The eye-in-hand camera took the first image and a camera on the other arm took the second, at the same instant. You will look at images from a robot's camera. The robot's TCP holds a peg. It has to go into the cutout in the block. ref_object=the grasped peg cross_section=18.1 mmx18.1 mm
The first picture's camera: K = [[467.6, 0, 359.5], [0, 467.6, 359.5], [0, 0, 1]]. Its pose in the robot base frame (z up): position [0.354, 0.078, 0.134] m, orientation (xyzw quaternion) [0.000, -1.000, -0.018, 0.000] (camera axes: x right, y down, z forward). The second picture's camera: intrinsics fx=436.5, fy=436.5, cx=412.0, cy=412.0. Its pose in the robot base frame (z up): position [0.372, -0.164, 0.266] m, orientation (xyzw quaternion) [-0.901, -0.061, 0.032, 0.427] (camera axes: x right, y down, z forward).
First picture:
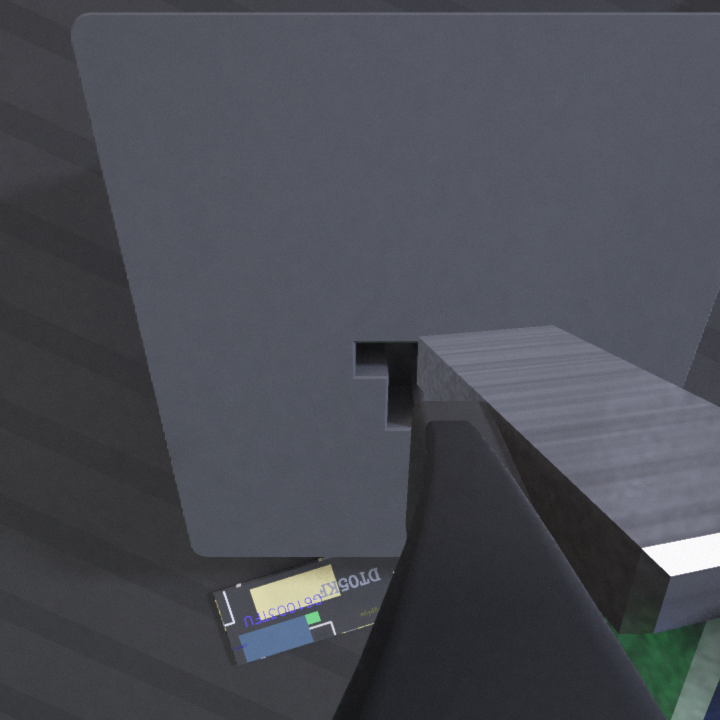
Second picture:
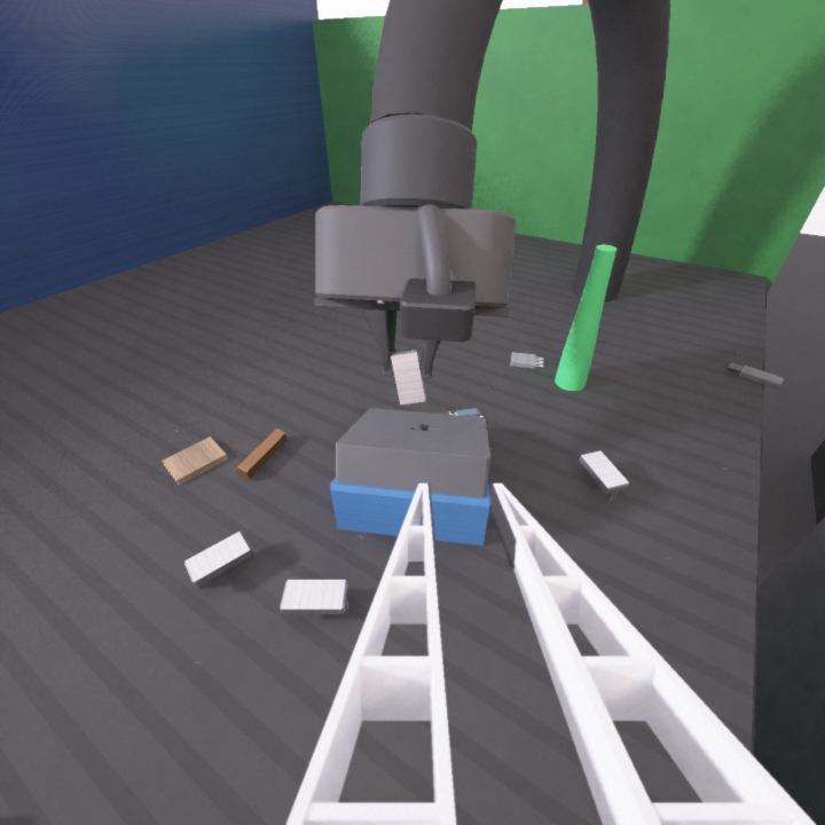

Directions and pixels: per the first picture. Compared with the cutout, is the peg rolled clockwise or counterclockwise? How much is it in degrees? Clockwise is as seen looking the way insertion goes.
0.0°
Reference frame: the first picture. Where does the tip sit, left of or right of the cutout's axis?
Right
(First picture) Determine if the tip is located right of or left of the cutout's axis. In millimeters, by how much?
Right, 10.7 mm
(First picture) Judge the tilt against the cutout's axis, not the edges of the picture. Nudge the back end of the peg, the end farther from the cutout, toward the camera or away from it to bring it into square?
Away from it
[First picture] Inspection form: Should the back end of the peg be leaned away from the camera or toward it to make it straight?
The back end should be leaned 2.0° away from the camera.
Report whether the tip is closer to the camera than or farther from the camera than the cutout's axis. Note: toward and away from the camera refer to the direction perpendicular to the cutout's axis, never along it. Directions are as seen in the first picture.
Closer
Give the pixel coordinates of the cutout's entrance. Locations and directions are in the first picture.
[405, 388]
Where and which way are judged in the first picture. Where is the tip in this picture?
[478, 393]
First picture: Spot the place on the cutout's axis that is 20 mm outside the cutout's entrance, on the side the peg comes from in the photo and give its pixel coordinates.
[416, 456]
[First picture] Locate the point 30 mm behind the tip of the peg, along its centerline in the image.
[655, 561]
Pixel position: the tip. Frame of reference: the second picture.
[414, 400]
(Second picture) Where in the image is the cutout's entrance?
[424, 427]
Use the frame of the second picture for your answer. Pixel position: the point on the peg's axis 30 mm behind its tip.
[407, 360]
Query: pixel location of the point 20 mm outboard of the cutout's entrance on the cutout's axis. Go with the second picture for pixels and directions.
[425, 401]
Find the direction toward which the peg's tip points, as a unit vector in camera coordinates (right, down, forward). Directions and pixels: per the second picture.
[0.17, 0.93, 0.31]
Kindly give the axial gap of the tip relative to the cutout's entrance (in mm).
22.9 mm
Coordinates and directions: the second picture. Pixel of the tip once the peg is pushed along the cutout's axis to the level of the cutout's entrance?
[412, 430]
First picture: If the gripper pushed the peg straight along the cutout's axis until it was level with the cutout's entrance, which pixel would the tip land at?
[449, 325]
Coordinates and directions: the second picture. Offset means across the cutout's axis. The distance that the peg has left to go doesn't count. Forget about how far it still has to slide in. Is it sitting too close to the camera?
Yes
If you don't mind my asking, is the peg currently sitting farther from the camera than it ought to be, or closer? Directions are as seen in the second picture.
closer
